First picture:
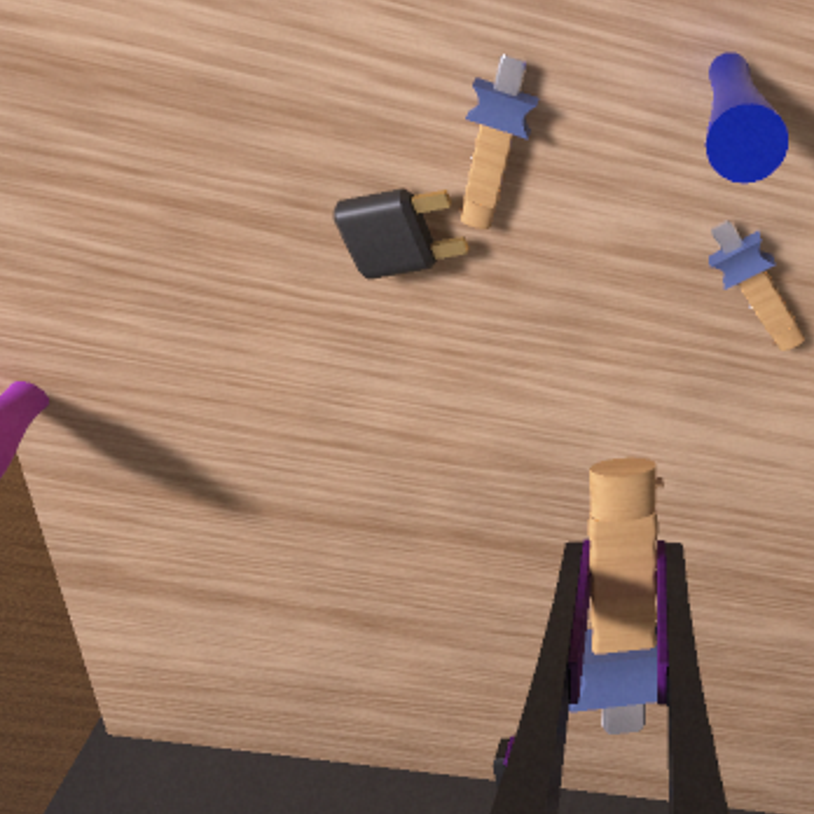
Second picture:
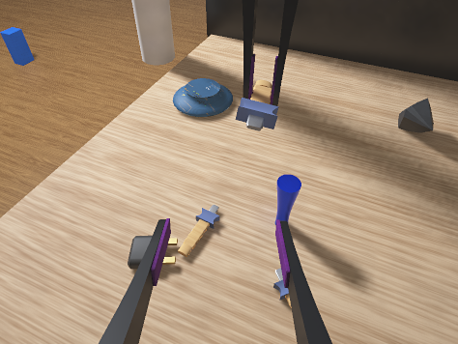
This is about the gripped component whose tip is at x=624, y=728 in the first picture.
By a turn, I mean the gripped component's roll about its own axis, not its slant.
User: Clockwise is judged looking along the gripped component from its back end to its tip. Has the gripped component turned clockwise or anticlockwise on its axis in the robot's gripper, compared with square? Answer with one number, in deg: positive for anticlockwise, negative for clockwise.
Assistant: 8.8
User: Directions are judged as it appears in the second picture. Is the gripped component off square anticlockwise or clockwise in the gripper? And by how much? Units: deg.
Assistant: Clockwise, 8.8°
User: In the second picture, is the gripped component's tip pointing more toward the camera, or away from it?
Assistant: Toward
